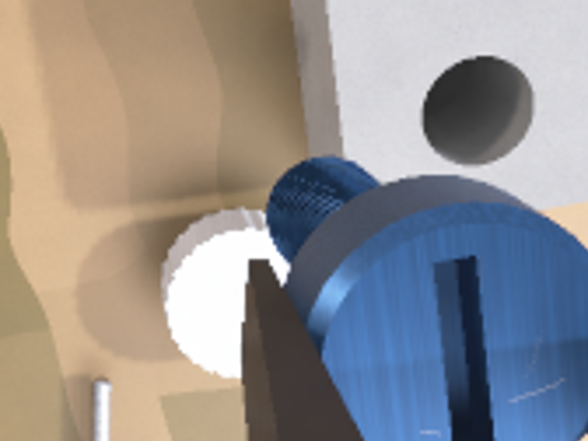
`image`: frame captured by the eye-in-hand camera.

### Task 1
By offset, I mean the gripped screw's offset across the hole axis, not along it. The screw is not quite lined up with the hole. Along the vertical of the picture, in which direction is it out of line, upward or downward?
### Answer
Downward
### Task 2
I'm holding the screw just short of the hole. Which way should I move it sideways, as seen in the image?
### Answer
Right.
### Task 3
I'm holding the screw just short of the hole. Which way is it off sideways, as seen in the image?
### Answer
Left.
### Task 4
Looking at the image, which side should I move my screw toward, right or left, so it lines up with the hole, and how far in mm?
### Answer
Right, 34.5 mm
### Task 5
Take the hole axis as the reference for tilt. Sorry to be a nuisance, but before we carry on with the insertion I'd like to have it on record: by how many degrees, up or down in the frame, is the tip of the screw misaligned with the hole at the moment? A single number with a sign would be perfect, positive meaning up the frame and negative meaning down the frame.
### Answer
-3°
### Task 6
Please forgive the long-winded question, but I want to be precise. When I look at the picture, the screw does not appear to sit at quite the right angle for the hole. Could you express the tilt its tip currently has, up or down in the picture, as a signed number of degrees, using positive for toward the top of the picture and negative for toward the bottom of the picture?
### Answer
-3°
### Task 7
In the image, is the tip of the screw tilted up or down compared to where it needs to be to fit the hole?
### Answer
down
